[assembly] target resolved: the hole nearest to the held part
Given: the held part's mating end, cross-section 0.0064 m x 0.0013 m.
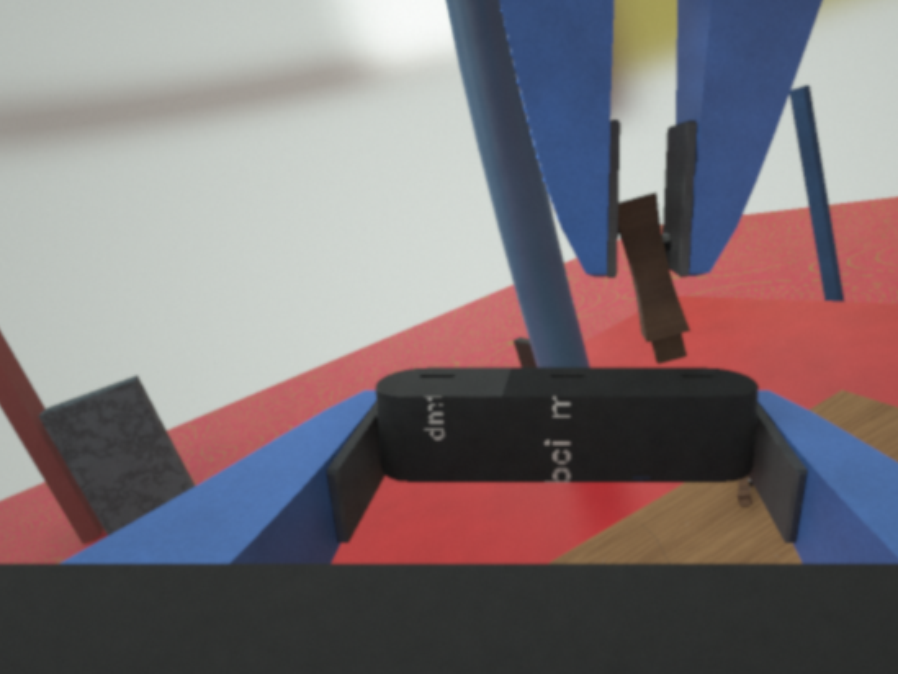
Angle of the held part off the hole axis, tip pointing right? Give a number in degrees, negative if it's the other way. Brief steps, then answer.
Tip at (671, 359)
30 mm back along its center line: (635, 214)
If it were straight, that would be at (677, 208)
The difference has a component of 42.1 px left
At about 5.29 px/mm, that's 42.1 / 5.29 = 8.0 mm
Its back end leans asin(8.0 / 30) = 15° that way, so its tip points right
Answer: 15
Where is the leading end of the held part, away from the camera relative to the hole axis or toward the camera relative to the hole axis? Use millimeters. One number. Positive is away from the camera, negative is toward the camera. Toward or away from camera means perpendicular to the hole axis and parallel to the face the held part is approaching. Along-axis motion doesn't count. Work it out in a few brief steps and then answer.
Tip at (671, 359), hole at (698, 376)
Gap along the axis ≈ 1.0 mm
Pushed straight in, it lands at (671, 364)
Its miss has a component of 9.6 px away from the camera
Scale that way ≈ 1.63 px/mm
Offset = 9.6 / 1.63 = 5.9 mm
Answer: 5.9
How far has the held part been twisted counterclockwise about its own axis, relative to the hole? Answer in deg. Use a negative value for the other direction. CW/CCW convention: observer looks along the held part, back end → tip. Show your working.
Across its tip, its midline runs from (656, 363) to (687, 355)
Matched to the hole, that would run from (656, 363) to (687, 355)
So it's rolled about 0°
Answer: 0
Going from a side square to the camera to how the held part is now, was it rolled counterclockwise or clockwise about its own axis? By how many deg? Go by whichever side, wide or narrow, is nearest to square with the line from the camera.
7° counterclockwise
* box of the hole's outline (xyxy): [680, 374, 716, 377]
